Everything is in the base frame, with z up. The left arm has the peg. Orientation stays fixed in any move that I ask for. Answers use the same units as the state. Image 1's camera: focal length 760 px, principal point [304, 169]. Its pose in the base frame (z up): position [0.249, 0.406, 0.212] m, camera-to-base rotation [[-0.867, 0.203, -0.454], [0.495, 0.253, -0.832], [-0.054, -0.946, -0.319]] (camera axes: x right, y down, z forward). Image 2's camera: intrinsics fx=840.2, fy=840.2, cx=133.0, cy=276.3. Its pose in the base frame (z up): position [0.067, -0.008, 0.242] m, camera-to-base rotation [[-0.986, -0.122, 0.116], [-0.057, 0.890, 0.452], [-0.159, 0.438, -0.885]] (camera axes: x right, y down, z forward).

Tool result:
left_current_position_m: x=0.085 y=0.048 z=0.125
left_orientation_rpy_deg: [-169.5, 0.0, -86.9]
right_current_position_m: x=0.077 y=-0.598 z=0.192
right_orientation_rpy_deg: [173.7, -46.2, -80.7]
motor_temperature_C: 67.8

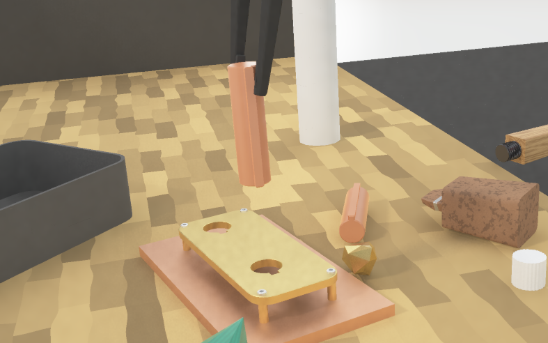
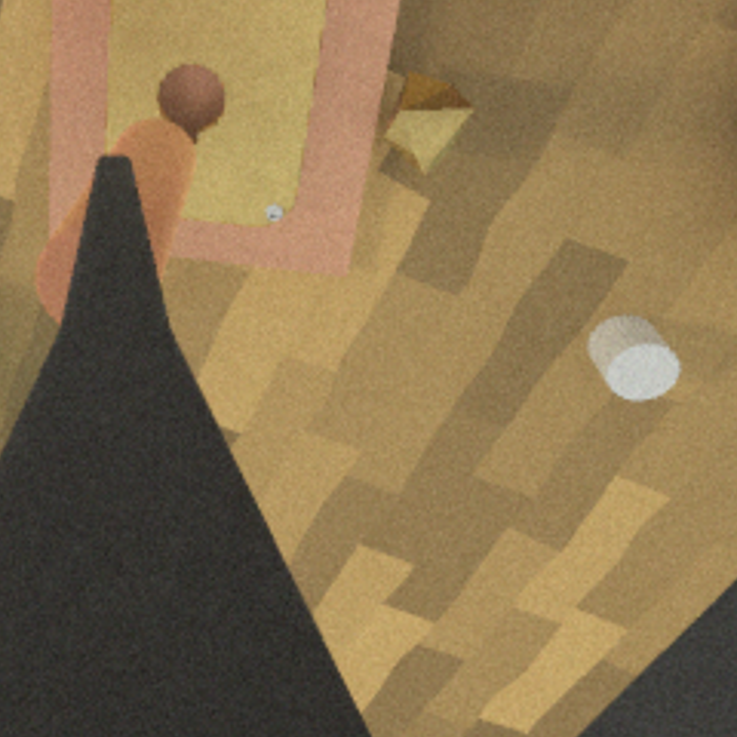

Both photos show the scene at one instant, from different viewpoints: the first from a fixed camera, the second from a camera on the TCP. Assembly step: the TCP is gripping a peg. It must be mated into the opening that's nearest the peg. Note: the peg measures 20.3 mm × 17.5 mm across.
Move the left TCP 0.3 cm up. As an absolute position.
x=0.085 y=0.048 z=0.128

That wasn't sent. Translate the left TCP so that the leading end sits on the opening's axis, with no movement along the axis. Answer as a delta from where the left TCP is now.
x=-0.003 y=0.000 z=0.000
